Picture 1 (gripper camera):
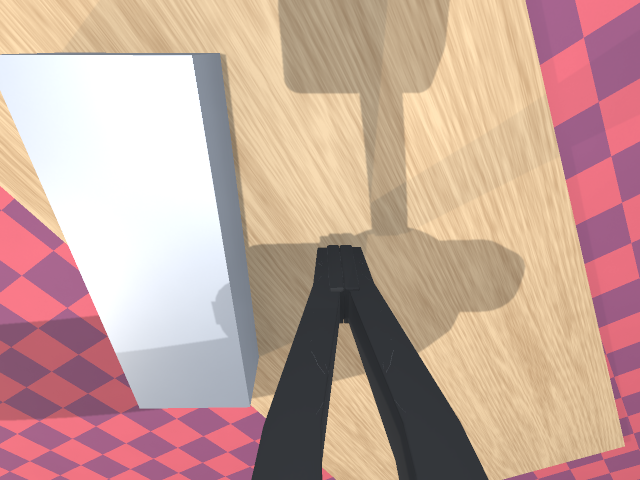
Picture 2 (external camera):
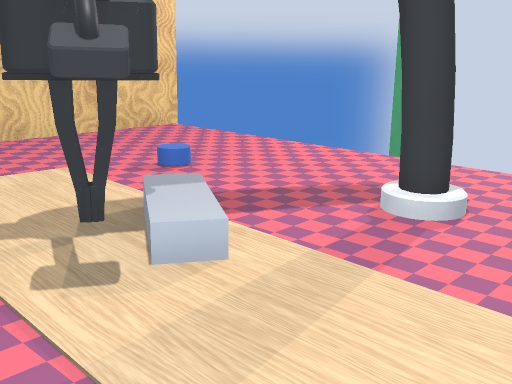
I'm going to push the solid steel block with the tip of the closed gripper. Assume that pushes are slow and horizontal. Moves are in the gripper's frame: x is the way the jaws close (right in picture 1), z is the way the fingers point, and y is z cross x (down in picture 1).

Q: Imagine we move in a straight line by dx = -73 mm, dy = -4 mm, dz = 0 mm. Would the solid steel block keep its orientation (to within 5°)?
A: Yes
